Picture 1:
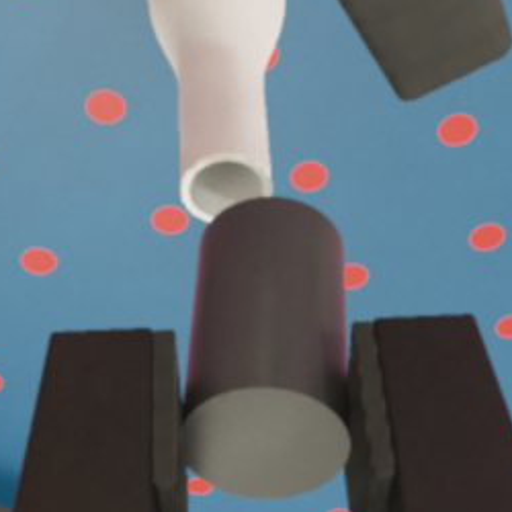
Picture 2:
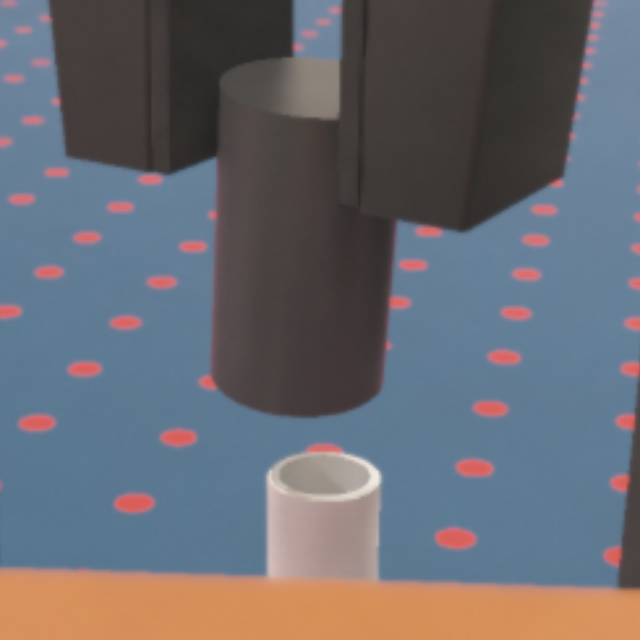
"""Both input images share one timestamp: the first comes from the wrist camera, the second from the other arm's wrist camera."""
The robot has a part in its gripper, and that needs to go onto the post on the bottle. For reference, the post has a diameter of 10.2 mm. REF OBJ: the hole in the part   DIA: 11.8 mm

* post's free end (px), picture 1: [226, 190]
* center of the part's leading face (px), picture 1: [271, 253]
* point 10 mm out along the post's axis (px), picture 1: [229, 253]
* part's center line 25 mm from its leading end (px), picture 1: [265, 425]
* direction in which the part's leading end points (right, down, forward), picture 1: [0.04, -0.74, 0.67]
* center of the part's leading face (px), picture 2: [296, 376]
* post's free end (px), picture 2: [324, 474]
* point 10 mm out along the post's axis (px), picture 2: [326, 372]
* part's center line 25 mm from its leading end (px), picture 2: [312, 115]
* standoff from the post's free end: 7.7 mm
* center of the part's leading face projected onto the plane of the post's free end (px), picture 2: [295, 452]
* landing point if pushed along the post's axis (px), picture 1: [267, 206]
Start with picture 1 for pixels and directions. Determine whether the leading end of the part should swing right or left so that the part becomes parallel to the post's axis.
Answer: left
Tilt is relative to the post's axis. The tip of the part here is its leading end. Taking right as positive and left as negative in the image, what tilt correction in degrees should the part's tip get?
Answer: -4.6°
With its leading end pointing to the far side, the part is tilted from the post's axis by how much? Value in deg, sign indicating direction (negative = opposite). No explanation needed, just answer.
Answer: 3.7
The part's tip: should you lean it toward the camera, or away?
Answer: toward
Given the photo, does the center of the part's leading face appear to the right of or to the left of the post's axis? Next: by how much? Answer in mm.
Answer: right, 4.5 mm
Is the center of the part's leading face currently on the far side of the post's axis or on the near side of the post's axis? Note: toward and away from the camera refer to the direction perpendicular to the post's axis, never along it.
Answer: far side
